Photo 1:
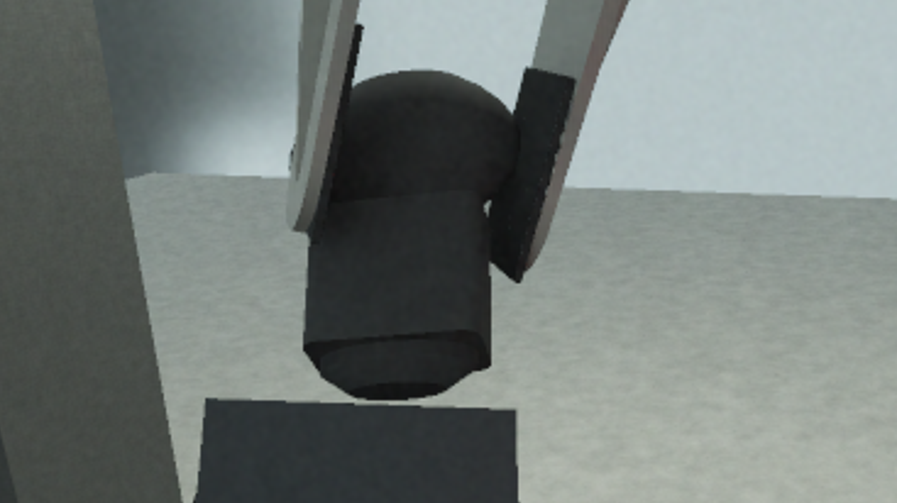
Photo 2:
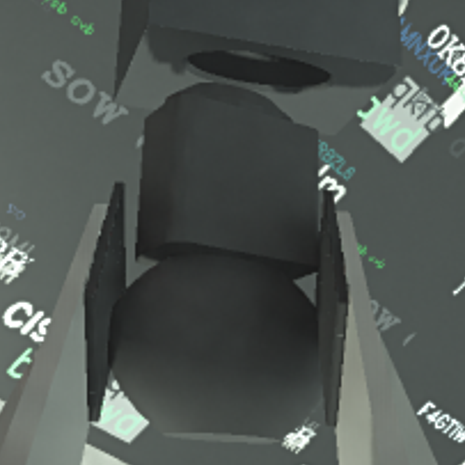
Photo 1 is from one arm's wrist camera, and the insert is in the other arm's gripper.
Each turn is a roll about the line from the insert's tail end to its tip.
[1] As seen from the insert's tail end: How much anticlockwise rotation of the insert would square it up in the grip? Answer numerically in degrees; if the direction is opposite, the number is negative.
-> 30
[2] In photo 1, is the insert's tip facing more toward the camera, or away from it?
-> toward
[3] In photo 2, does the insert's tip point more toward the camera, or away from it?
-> away
